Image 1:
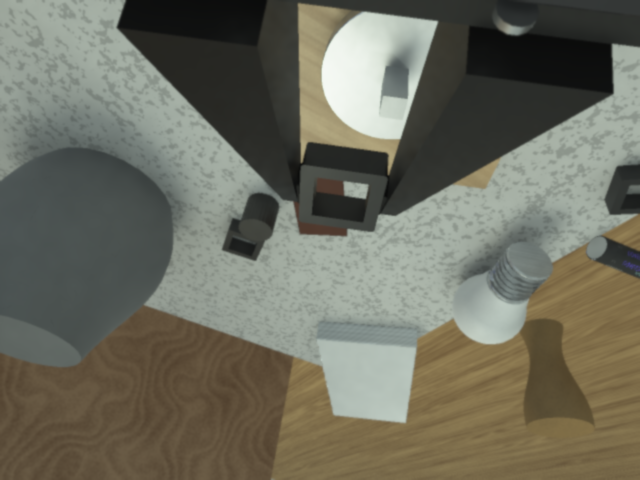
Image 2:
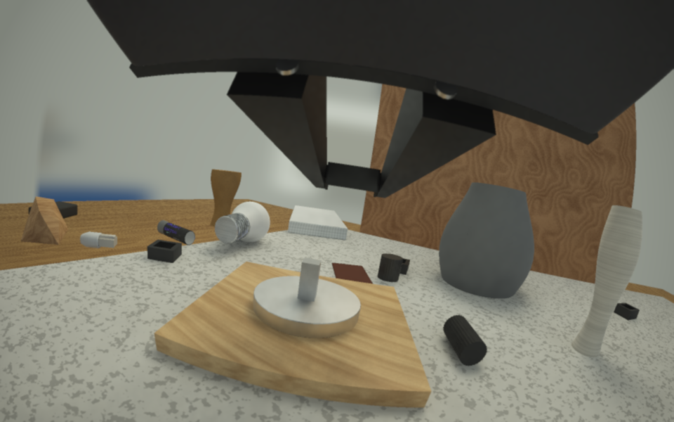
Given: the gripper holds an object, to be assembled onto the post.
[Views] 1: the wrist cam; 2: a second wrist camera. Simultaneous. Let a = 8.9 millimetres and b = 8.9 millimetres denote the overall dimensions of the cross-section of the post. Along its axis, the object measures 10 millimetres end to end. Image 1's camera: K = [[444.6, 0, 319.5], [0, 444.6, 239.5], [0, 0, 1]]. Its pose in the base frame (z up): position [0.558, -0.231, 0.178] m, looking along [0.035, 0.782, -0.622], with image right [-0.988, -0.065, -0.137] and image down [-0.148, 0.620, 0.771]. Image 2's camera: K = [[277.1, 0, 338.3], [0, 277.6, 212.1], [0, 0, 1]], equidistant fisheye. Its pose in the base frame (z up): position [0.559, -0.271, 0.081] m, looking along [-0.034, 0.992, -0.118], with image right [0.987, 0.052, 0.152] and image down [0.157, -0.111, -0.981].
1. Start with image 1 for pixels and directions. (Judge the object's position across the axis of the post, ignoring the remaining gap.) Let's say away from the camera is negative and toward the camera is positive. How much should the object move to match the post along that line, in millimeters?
-1 mm

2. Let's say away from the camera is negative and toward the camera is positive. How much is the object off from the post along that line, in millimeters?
+1 mm

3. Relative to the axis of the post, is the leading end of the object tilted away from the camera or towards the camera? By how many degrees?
0°

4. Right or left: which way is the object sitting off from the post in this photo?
left
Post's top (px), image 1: (393, 108)
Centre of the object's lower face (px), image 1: (343, 176)
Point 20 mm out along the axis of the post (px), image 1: (391, 143)
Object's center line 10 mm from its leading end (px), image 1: (340, 200)
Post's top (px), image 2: (311, 261)
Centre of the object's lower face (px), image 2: (351, 187)
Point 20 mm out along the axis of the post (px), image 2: (317, 222)
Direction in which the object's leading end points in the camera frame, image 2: [-0.15, 0.98, 0.12]
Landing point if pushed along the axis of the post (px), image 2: (338, 266)
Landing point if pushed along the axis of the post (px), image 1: (355, 101)
